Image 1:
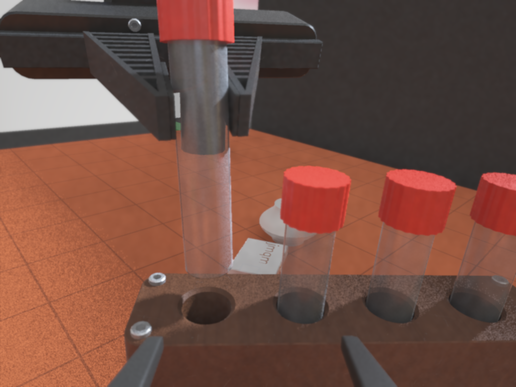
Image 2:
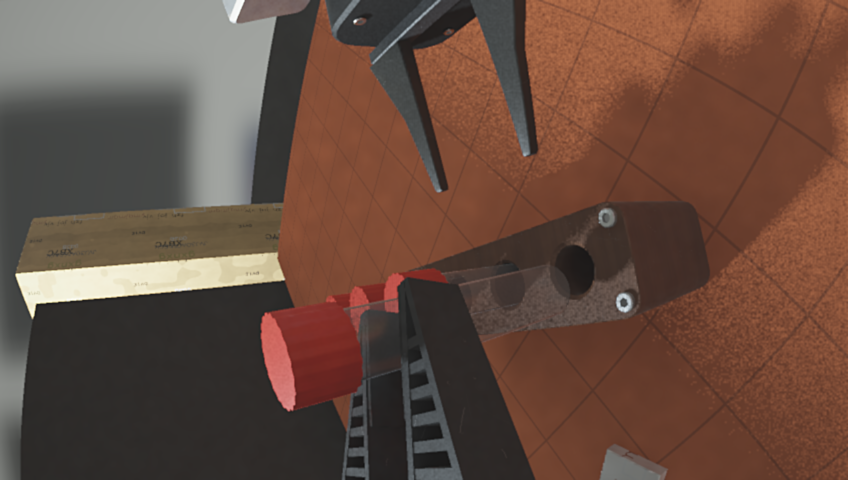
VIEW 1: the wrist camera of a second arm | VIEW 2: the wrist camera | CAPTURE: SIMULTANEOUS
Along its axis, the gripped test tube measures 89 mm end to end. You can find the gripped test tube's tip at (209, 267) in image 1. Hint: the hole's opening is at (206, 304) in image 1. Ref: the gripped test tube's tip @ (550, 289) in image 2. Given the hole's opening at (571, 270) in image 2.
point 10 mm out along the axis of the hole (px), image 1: (207, 280)
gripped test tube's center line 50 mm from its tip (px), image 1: (201, 126)
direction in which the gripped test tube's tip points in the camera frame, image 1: [0.00, 0.94, 0.33]
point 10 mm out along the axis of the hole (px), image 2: (552, 274)
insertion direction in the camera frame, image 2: [0.84, -0.07, 0.54]
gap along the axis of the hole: 12.0 mm
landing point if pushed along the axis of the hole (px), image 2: (573, 284)
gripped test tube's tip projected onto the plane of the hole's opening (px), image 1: (209, 295)
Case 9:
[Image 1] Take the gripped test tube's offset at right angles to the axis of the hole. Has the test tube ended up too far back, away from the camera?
Yes
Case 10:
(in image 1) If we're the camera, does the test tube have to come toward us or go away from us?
toward us
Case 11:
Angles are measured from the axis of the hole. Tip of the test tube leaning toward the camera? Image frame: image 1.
Yes
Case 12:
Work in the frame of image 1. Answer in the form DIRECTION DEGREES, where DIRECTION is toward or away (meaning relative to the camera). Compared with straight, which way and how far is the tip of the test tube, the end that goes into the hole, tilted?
toward 3
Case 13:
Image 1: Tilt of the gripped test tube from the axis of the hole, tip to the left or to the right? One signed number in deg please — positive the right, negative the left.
+3
